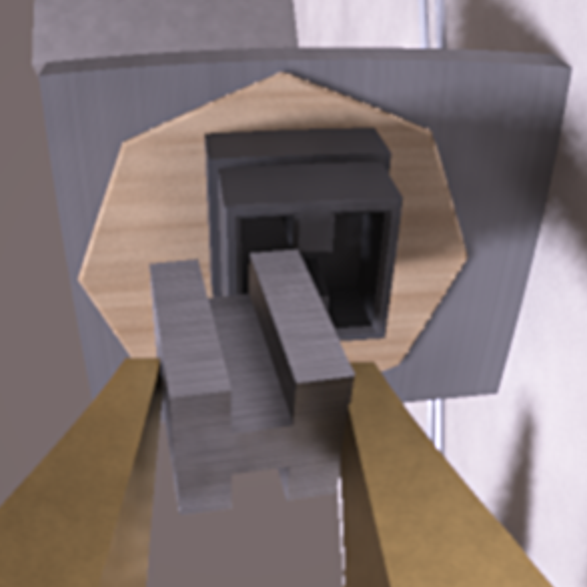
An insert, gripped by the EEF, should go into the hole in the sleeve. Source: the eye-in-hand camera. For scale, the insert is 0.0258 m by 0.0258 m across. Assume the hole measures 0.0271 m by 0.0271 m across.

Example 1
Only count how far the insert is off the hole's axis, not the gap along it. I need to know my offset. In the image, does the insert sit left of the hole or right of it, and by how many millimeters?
Left of it, 17.5 mm
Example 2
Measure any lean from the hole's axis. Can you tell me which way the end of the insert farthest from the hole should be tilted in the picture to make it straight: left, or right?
Left
